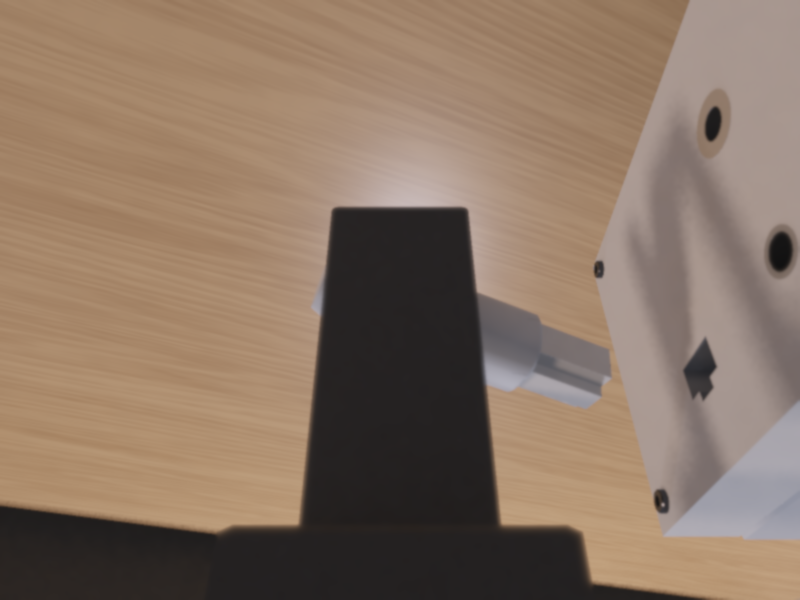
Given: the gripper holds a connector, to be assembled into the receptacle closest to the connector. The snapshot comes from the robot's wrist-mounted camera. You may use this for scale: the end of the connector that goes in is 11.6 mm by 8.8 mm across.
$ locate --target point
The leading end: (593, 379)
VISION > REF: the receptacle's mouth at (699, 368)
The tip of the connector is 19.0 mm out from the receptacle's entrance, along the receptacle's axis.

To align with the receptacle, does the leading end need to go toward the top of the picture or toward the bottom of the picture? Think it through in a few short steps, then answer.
Leading end at (593, 379), receptacle at (699, 368)
Gap along the axis ≈ 19.0 mm
Pushed straight in, it lands at (692, 379)
Its miss has a component of 10.3 px toward the bottom of the picture
Scale that way ≈ 5.34 px/mm
Offset = 10.3 / 5.34 = 1.9 mm
Answer: Up

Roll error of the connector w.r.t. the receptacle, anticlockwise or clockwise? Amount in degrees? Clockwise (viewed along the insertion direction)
1 degree anticlockwise

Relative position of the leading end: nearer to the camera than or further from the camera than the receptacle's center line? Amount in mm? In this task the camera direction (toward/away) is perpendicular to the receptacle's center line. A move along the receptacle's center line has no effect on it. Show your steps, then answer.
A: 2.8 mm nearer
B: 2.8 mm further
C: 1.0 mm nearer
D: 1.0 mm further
Leading end at (593, 379), receptacle at (699, 368)
Gap along the axis ≈ 19.0 mm
Pushed straight in, it lands at (692, 379)
Its miss has a component of 7.1 px further from the camera
Scale that way ≈ 2.51 px/mm
Offset = 7.1 / 2.51 = 2.8 mm
Answer: B

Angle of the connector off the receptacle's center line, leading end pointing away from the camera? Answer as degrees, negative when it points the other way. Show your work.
If it were straight, the connector would be seen about 73° from end-on
It's seen about 61° from end-on
Its back end leans 73 - 61 = 12° nearer to the camera, so its leading end points further from the camera
Answer: 12

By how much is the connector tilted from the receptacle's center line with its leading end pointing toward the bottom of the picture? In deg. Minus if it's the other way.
18
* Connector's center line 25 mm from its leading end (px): (475, 335)
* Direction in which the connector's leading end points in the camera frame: [0.92, 0.34, 0.18]
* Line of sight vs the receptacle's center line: 64 degrees
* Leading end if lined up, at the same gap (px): (597, 368)
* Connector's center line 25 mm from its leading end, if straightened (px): (462, 379)
